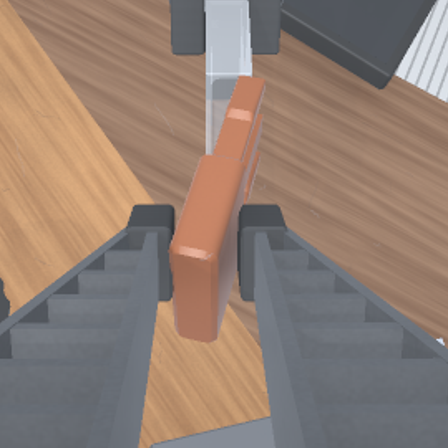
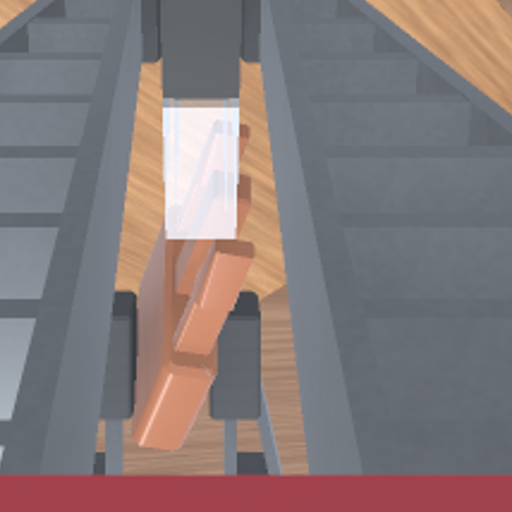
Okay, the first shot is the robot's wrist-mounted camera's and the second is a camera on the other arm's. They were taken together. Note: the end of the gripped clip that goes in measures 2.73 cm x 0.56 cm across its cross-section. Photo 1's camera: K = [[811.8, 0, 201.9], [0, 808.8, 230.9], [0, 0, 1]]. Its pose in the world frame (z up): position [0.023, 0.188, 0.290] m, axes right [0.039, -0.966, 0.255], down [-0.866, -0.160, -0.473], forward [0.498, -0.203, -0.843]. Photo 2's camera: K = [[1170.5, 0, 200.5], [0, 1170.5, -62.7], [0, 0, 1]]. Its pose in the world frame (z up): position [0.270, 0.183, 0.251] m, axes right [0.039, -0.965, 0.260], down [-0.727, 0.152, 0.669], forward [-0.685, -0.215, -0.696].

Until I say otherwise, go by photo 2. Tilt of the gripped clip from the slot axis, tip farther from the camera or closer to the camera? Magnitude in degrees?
2° closer
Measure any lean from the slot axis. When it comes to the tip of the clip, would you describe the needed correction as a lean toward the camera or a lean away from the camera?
Away
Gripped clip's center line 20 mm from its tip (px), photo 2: (198, 268)
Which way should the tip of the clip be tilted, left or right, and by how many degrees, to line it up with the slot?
Left, 15 degrees
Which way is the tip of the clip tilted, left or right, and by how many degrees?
Right, 15 degrees
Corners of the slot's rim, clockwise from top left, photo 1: (211, 78), (245, 78), (241, 173), (211, 173)
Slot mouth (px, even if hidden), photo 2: (200, 157)
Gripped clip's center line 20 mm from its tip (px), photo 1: (227, 191)
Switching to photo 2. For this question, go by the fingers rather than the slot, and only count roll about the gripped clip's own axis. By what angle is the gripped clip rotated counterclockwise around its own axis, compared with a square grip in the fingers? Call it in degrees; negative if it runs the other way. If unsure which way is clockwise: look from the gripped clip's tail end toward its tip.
0
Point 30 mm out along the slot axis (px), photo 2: (200, 289)
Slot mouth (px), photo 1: (227, 129)
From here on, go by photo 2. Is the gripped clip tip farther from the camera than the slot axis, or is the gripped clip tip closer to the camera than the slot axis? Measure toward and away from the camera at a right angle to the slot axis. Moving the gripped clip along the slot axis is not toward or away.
Closer
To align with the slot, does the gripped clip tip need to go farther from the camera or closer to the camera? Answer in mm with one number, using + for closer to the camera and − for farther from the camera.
-4.1
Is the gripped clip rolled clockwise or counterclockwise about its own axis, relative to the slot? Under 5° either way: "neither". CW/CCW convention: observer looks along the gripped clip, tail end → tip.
neither
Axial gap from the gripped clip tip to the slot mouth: 1.4 mm
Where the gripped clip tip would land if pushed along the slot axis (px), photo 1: (249, 115)
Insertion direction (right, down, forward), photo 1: [0.00, -0.79, 0.62]
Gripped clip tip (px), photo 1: (250, 119)
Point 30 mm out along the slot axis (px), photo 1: (230, 238)
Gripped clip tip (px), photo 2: (233, 185)
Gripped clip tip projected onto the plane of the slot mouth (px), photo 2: (233, 178)
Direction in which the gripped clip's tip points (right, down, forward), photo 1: [0.25, -0.79, 0.56]
